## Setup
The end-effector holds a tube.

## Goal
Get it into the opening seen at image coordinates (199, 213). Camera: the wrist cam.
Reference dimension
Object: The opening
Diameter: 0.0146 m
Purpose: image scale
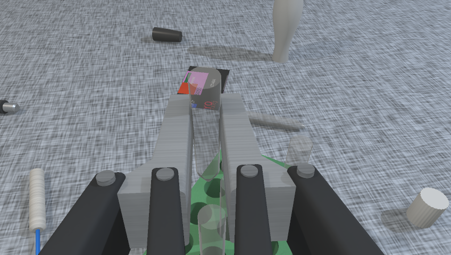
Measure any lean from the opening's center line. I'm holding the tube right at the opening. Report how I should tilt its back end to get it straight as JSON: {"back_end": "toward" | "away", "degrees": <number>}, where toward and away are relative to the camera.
{"back_end": "away", "degrees": 9}
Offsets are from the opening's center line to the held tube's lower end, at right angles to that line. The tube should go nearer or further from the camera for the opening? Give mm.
Nearer, 6 mm.
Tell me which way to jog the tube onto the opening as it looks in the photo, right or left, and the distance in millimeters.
Left, 6 millimeters
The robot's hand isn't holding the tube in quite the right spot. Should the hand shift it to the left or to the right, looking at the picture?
It should shift it to the left.
